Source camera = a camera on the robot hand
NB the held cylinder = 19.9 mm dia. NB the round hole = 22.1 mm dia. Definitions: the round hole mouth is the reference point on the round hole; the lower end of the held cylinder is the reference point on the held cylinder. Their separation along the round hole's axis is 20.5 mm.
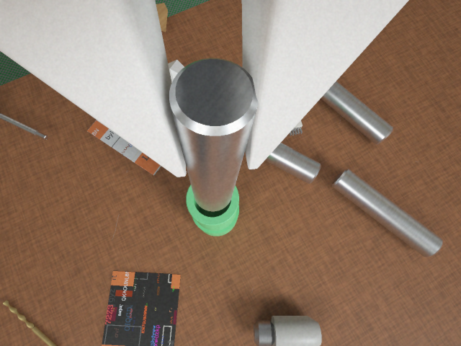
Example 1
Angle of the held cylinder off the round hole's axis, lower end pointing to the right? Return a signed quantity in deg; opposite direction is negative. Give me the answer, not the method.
-3
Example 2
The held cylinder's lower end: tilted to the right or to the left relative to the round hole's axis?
Left
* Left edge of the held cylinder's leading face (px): (196, 192)
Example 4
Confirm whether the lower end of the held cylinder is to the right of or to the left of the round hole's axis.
Right
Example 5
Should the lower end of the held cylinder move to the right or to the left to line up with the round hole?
Left
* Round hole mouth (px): (212, 198)
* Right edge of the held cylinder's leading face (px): (229, 193)
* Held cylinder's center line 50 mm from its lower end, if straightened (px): (207, 164)
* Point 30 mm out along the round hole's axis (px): (209, 187)
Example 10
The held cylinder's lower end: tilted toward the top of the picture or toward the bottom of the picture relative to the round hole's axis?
Down
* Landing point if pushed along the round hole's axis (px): (214, 199)
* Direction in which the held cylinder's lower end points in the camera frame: [-0.06, 0.31, 0.95]
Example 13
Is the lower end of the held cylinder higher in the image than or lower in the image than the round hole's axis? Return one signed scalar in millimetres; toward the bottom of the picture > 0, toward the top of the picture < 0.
+1
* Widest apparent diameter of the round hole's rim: 38 px
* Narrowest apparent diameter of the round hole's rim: 37 px
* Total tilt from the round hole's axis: 4°
